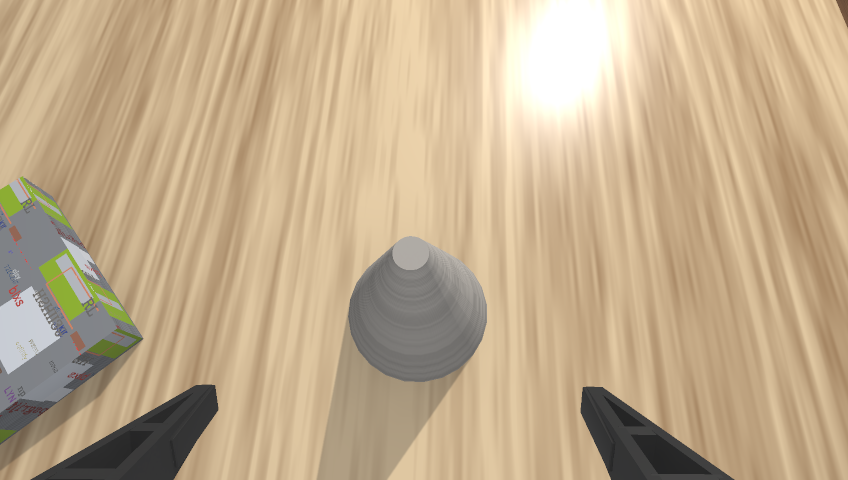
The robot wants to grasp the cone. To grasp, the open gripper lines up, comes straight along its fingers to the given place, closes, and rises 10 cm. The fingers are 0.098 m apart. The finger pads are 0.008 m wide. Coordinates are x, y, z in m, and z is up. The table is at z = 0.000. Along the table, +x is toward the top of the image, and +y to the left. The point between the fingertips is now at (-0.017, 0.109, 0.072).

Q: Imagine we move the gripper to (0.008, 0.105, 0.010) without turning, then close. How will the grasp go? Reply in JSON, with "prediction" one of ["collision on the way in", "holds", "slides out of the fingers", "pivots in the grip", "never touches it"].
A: {"prediction": "slides out of the fingers"}

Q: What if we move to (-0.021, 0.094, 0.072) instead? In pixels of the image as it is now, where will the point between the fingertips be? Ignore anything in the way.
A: (455, 415)

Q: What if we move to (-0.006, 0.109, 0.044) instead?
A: (405, 372)
